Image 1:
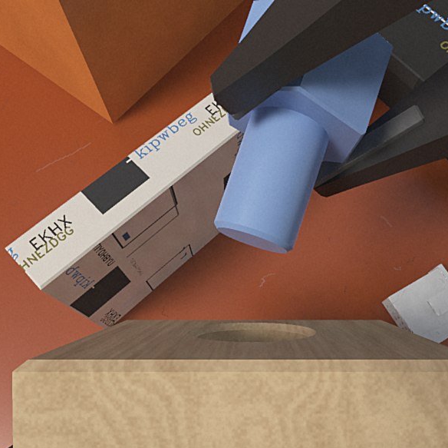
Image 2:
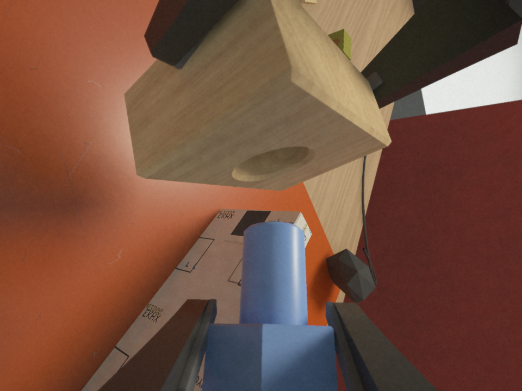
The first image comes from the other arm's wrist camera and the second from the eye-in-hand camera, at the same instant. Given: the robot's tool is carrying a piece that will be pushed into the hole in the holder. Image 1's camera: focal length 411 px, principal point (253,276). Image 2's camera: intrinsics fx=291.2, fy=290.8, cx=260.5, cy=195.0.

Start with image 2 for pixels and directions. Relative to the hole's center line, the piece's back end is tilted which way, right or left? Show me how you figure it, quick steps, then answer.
Tip at (273,230)
30 mm back along its center line: (273,352)
If it were straight, that would be at (303,344)
The difference has a component of 29.0 px left
At about 4.05 px/mm, that's 29.0 / 4.05 = 7.2 mm
Its back end leans asin(7.2 / 30) = 14° that way, so its tip points right
Answer: left
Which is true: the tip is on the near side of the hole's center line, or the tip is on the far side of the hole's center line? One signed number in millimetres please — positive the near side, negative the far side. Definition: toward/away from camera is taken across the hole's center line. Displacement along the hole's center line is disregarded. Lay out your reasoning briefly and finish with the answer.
Image 2: tip at (273,230), hole at (273,165)
Image 1: tip at (252,240), hole at (252,330)
Let g be the gap along the axis, d the offset away from image 2's camera, and s the offset to the right in image 2
s ≈ -4.6 mm
In image 2 it looks 17.4 mm out along the axis: 0.95 g + 0.31 d + 0.01 s = 17.4
In image 1 it looks 0.0 mm across the axis (right is positive): -0.84 d - 0.54 s = 0.0
Solving: g = 17.4 mm, d = 3.0 mm
Answer: -3.0
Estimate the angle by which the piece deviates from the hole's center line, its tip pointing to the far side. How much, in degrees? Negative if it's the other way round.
+13
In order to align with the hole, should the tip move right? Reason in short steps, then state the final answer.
Tip at (273,230), hole at (273,165)
Gap along the axis ≈ 17.4 mm
Pushed straight in, it lands at (258,173)
Its miss has a component of 16.1 px left
Scale that way ≈ 3.48 px/mm
Offset = 16.1 / 3.48 = 4.6 mm
Answer: yes
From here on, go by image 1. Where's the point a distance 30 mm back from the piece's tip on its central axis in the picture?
(298,103)
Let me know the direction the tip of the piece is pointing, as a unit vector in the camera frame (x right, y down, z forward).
[-0.32, 0.95, -0.06]
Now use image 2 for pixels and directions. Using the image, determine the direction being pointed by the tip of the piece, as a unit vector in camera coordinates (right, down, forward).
[0.02, -0.91, 0.42]
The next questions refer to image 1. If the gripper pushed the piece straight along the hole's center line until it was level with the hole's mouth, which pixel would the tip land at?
(252,326)
